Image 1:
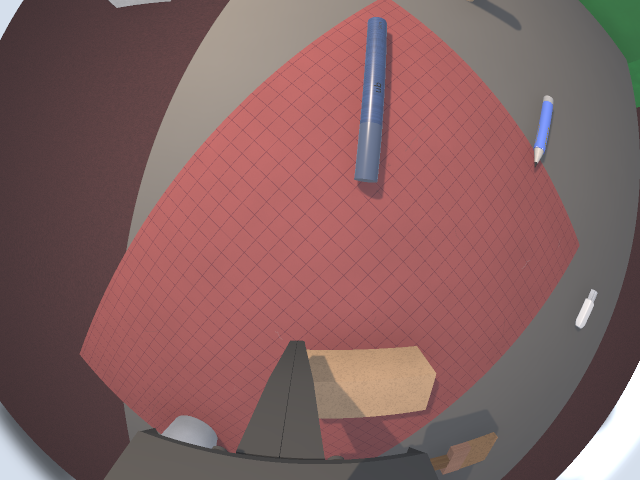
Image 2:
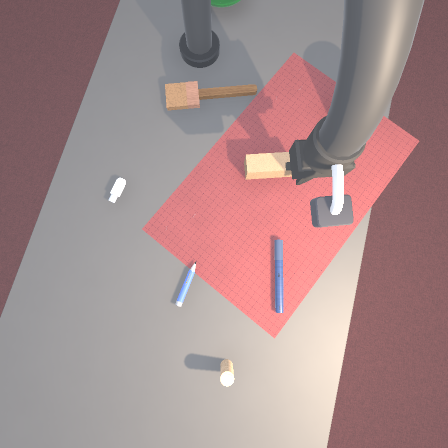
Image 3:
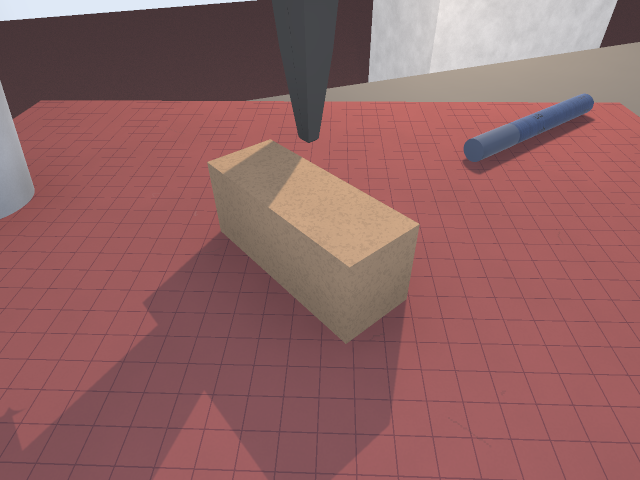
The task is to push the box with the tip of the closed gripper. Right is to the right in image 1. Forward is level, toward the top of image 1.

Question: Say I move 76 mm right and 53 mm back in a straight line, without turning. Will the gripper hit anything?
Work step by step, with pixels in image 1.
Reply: Path of the gripper's tip: (297, 344) to (400, 396)
Height above the table: 34 mm to 34 mm
After 38 mm, a finger hits the box at (353, 381).
Answer: Yes
